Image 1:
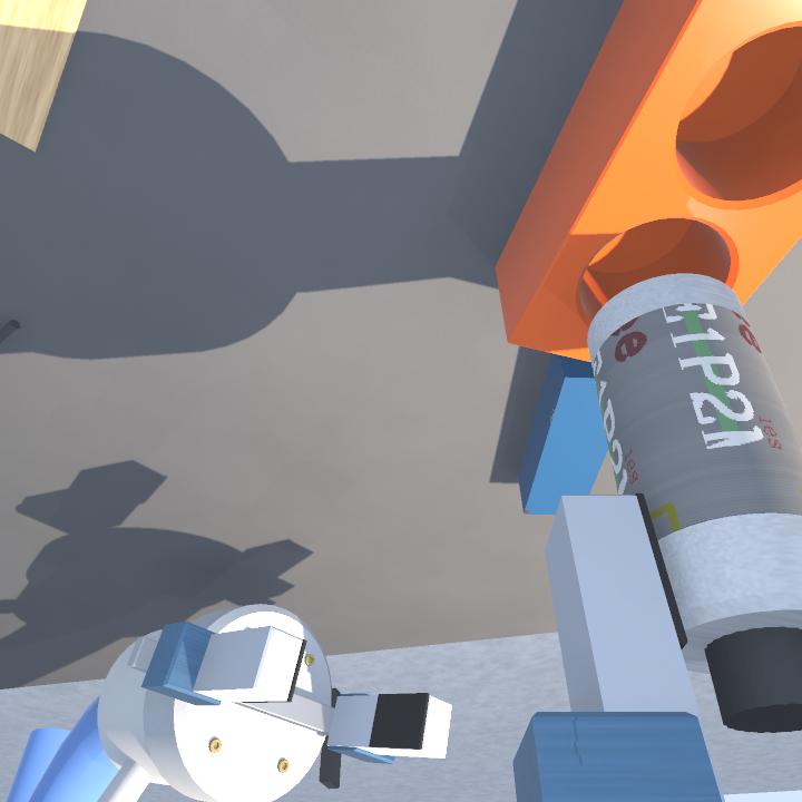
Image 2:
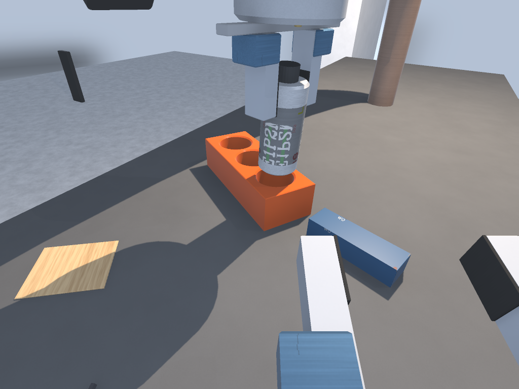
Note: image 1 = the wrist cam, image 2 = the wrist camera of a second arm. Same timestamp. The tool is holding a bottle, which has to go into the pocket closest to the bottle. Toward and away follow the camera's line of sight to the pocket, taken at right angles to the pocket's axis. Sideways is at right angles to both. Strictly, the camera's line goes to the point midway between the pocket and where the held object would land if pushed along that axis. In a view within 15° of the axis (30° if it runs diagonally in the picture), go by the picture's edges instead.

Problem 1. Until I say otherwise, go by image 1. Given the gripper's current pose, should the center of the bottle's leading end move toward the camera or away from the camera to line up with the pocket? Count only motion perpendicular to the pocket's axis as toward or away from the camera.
Toward

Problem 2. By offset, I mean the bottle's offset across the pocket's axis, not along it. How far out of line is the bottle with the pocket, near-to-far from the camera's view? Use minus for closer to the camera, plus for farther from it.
+2 mm

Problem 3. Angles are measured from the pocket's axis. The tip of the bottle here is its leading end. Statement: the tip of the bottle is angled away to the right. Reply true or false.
true

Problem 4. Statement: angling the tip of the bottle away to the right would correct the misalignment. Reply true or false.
false

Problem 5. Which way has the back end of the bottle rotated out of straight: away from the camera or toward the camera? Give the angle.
Away from the camera, 2°

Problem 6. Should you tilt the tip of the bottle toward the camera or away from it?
away

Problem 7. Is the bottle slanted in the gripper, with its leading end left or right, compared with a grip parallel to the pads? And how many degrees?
Right, 2 degrees

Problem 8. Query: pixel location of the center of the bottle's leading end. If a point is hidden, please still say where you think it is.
[660, 324]

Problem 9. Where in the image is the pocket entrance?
[655, 285]

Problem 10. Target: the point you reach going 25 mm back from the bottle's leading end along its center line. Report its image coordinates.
[684, 401]

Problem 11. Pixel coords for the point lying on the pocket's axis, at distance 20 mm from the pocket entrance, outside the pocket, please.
[677, 335]

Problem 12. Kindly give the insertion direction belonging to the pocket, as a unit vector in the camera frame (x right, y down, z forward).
[0.00, -0.73, 0.68]

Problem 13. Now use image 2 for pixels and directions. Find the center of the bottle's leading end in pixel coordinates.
[277, 166]

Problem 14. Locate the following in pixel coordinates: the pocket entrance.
[275, 175]

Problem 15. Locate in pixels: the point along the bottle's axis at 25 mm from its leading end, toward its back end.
[279, 142]

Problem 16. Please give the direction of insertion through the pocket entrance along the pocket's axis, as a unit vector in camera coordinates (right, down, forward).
[-0.03, 0.83, 0.56]

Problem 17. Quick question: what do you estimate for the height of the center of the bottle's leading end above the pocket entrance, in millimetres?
12 mm

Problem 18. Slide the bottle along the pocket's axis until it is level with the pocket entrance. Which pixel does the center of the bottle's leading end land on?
[276, 177]

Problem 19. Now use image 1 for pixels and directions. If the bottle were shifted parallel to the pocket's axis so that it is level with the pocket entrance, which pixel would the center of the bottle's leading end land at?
[648, 294]

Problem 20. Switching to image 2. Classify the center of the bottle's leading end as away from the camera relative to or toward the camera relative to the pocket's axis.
Toward

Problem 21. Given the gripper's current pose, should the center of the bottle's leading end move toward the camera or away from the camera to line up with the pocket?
Away

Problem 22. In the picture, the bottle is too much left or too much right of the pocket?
Too much right

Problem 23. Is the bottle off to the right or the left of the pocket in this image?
The right
